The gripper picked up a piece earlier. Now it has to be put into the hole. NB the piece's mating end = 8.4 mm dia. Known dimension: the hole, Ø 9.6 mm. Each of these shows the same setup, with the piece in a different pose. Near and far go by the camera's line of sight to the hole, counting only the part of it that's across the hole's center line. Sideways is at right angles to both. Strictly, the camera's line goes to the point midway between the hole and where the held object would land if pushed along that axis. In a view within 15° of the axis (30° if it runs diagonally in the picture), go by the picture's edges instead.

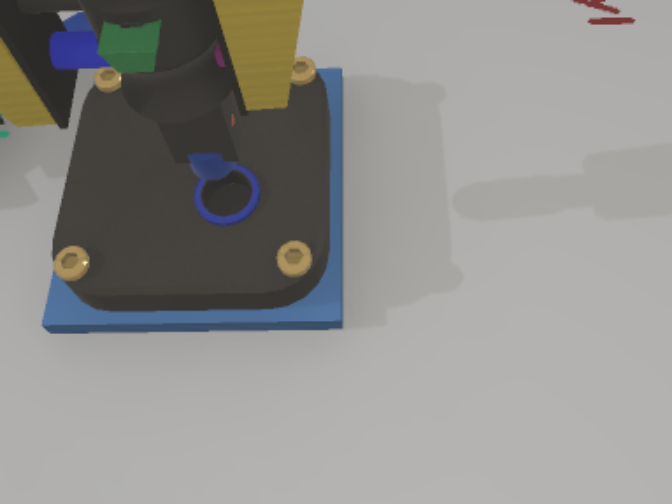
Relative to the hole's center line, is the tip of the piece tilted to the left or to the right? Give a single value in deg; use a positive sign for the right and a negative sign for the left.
0
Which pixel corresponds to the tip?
[215, 162]
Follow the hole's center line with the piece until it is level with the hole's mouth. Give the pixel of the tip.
[226, 192]

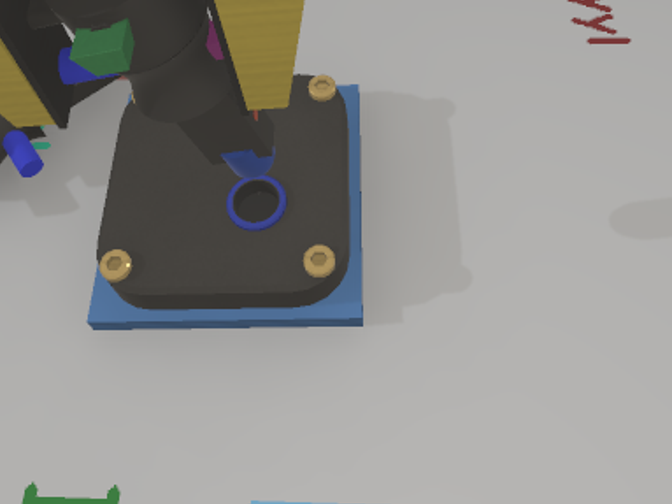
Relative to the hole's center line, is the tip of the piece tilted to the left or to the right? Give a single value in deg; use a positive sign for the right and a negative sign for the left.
12
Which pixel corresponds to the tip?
[255, 160]
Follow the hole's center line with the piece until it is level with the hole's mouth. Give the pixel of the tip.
[275, 225]

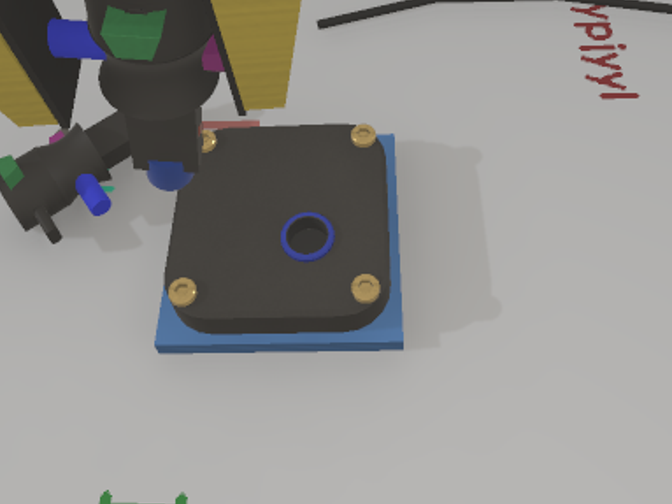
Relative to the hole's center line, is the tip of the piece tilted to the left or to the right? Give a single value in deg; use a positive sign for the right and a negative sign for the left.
-9
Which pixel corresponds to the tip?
[171, 173]
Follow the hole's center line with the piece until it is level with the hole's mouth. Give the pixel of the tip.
[220, 297]

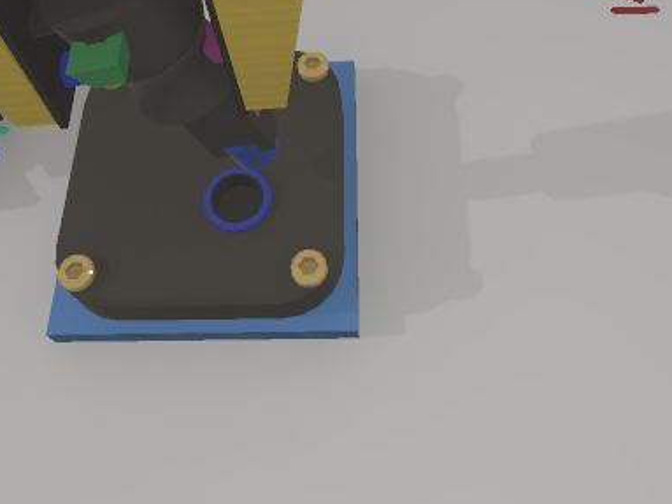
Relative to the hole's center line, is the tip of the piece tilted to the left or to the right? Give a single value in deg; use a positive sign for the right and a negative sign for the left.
14
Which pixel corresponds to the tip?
[259, 151]
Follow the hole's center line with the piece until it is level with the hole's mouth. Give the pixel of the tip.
[264, 168]
